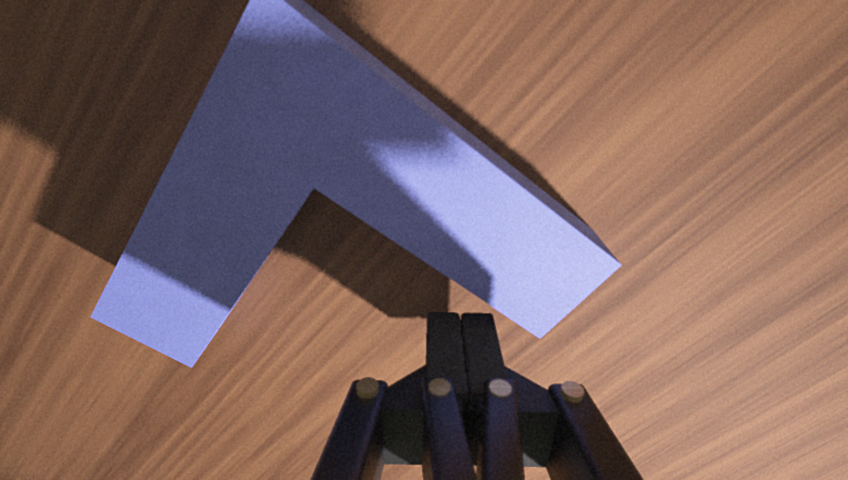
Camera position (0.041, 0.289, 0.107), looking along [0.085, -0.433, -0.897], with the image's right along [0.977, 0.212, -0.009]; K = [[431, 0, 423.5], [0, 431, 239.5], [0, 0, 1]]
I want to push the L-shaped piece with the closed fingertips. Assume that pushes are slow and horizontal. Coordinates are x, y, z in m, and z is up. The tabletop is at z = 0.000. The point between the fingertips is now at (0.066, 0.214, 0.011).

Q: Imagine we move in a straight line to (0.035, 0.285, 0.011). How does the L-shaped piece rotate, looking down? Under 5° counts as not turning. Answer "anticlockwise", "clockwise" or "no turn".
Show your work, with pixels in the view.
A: The push goes from (458, 340) to (395, 44).
In the view, it goes mostly up.
The center of mass is at (335, 204).
The push's line passes right of the center of mass.
Pushing up, right of the center of mass, turns it counterclockwise.
Answer: anticlockwise

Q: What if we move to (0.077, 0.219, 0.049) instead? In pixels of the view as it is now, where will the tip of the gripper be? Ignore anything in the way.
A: (530, 457)

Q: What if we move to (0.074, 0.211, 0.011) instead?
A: (480, 353)
